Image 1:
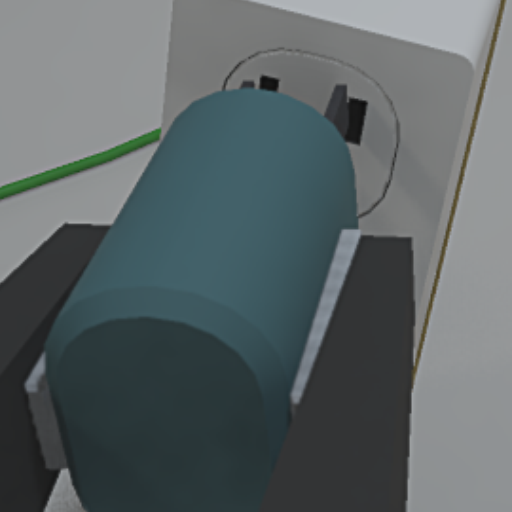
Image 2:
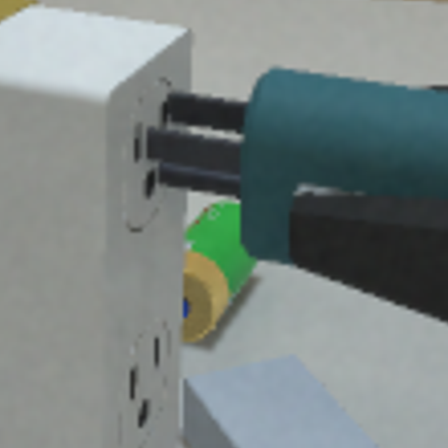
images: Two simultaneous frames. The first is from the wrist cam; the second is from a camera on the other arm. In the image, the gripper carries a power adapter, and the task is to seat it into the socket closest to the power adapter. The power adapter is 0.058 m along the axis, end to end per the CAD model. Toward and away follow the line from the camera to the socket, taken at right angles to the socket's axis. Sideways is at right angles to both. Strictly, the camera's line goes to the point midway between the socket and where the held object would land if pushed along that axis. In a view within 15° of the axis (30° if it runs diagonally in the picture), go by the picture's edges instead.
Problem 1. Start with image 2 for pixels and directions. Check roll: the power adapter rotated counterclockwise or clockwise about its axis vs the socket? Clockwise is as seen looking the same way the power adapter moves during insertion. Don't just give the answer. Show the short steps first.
Across its tip, its midline runs from (157, 110) to (159, 182)
Matched to the socket, that would run from (160, 106) to (156, 186)
So it's rolled about 12° counterclockwise
Final answer: Counterclockwise
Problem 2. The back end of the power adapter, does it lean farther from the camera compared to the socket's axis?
Yes
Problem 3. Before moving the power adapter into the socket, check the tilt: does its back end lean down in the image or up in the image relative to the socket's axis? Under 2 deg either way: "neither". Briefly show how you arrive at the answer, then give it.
Tip at (158, 146)
50 mm back along its center line: (425, 190)
If it were straight, that would be at (422, 194)
The difference has a component of 4.3 px up in the image
At about 5.66 px/mm, that's 4.3 / 5.66 = 0.8 mm
Its back end leans asin(0.8 / 50) = 1° that way, so its tip points down in the image
Final answer: neither
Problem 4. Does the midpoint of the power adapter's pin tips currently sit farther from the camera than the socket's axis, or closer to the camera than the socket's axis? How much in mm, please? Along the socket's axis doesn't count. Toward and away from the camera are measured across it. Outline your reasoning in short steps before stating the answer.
Image 2: tip at (158, 146), socket at (150, 155)
Image 1: tip at (300, 132), socket at (306, 140)
Let g be the gap along the axis, d the offset away from image 2's camera, and s the offset downward in image 2
s ≈ -1.9 mm
In image 2 it looks 1.2 mm out along the axis: 0.94 g + 0.34 d = 1.2
In image 1 it looks -1.3 mm across the axis (right is positive): 0.99 d - 0.16 s = -1.3
Solving: g = 1.9 mm, d = -1.6 mm
Final answer: Closer, 1.6 mm
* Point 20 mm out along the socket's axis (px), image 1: (262, 220)
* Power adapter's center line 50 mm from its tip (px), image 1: (195, 387)
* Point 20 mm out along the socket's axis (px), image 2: (250, 174)
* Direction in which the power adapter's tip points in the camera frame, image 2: [-0.96, -0.14, 0.24]
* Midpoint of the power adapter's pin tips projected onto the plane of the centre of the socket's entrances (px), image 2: (149, 145)
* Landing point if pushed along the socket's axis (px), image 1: (303, 125)
